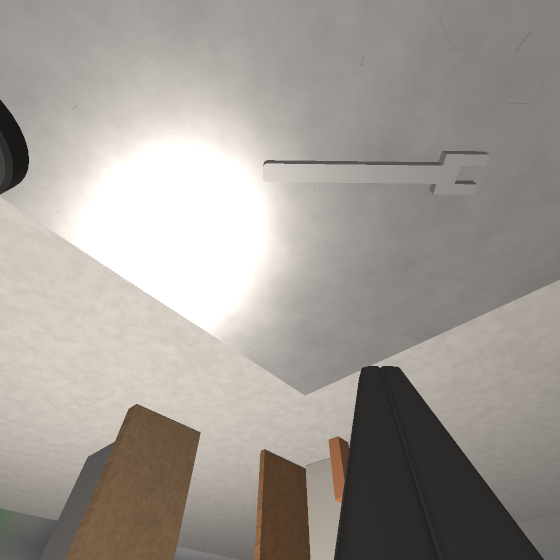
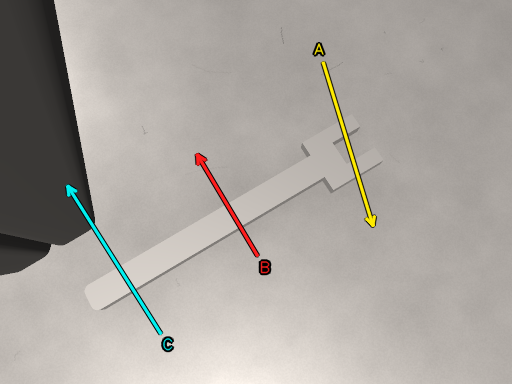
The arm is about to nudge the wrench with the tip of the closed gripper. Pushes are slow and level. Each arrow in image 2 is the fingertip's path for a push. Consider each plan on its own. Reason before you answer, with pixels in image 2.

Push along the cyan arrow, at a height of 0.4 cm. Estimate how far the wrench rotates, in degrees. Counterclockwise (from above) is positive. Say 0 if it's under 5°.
Center of mass: (246, 209)
Path: (160, 333) to (67, 186)
Looking along the push, its line passes 6.9 cm left of the center of mass.
Pushing on the left turns it clockwise.
Answer: -34

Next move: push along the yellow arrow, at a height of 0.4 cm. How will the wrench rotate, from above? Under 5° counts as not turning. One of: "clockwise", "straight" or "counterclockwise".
Center of mass: (246, 209)
Path: (323, 62) to (372, 225)
Looking along the push, its line passes 6.0 cm left of the center of mass.
Pushing on the left turns it clockwise.
Answer: clockwise
